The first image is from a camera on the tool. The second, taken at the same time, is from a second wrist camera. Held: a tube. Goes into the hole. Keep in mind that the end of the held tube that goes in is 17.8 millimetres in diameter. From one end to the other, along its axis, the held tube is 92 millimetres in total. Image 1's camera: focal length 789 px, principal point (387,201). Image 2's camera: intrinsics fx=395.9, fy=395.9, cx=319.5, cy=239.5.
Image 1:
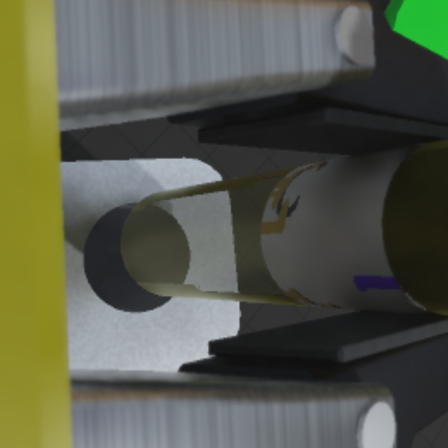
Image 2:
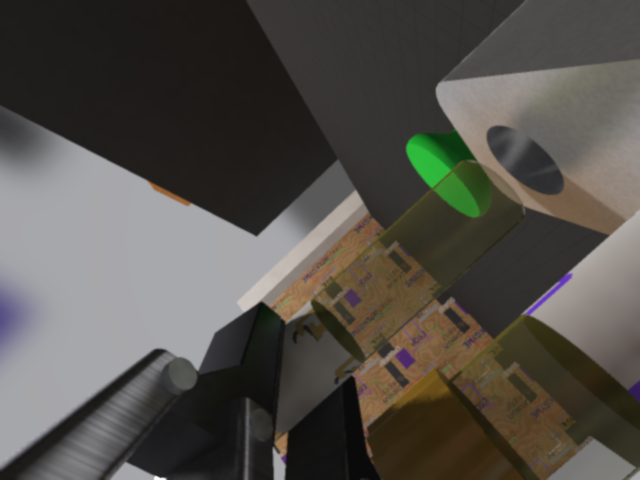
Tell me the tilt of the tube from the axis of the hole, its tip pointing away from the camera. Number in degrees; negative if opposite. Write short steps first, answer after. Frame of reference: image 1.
If it were straight, the tube would be seen about 24° from end-on
It's seen about 24° from end-on
Its back end leans 24 - 24 = 0°
So: 0
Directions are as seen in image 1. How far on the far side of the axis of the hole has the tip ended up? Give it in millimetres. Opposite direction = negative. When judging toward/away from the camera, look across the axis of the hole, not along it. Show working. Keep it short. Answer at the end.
Image 1: tip at (170,243), hole at (139,257)
Image 2: tip at (493,188), hole at (522,161)
Let g be the gap along the axis, d the offset away from image 1's camera, and s the offset downward in image 1
s ≈ -2.2 mm
In image 1 it looks 5.0 mm out along the axis: 0.37 g + 0.93 d + 0.02 s = 5.0
In image 2 it looks 7.6 mm out along the axis: 0.92 g + 0.31 d - 0.24 s = 7.6
Solving: g = 6.8 mm, d = 2.7 mm
So: +2.7
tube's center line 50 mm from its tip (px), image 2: (323,343)
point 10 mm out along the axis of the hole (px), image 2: (485,195)
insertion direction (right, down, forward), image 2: [0.73, -0.68, -0.06]
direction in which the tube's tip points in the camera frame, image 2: [0.73, -0.68, -0.07]
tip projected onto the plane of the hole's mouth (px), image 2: (517,166)
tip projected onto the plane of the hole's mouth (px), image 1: (154,244)
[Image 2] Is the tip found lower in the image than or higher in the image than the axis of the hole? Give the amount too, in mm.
lower, 0.1 mm
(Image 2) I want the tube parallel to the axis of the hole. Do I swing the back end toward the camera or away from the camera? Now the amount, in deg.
0 deg
